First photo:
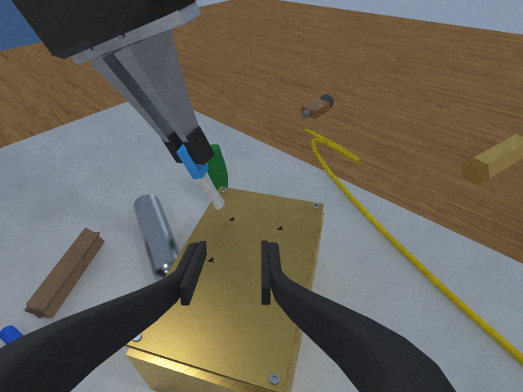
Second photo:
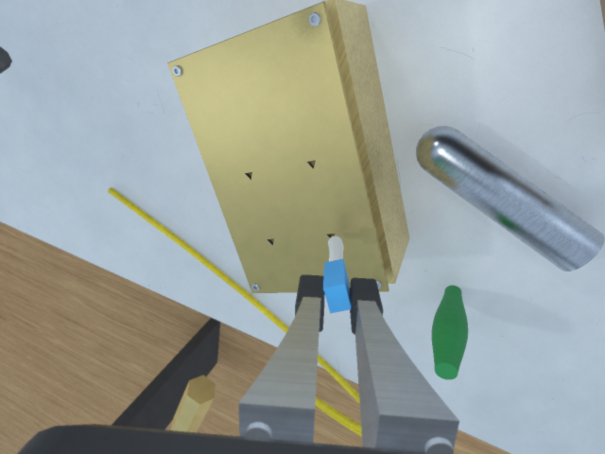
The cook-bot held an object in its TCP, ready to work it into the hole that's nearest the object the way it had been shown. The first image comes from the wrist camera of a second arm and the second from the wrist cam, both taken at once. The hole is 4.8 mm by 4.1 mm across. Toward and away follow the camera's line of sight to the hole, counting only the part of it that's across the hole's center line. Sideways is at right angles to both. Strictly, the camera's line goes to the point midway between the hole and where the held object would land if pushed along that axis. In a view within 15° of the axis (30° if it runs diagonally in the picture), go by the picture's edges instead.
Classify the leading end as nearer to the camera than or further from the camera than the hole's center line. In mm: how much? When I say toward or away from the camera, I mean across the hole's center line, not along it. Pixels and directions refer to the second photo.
3.8 mm nearer

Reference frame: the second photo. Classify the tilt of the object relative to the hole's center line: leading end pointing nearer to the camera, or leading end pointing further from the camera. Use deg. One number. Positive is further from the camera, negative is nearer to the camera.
16

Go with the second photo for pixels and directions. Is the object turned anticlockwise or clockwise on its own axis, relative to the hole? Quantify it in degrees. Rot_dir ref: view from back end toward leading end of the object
Can't tell exactly from this view: somewhere between 27° clockwise and 13° anticlockwise. I'd look again from closer, or from another side.

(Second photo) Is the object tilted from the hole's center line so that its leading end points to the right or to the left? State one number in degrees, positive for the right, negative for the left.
-12

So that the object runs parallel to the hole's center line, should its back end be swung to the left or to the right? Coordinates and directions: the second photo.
Left
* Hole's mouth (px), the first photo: (232, 219)
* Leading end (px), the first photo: (225, 215)
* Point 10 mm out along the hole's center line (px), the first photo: (231, 210)
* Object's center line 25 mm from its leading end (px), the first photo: (211, 191)
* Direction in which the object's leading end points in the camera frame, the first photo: [0.36, 0.73, 0.58]
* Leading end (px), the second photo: (335, 237)
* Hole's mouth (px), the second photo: (331, 236)
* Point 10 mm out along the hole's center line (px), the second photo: (325, 244)
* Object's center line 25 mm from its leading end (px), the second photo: (336, 256)
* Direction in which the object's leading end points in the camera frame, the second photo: [0.07, -0.33, 0.94]
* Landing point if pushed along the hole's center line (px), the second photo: (338, 233)
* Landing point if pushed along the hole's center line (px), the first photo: (226, 219)
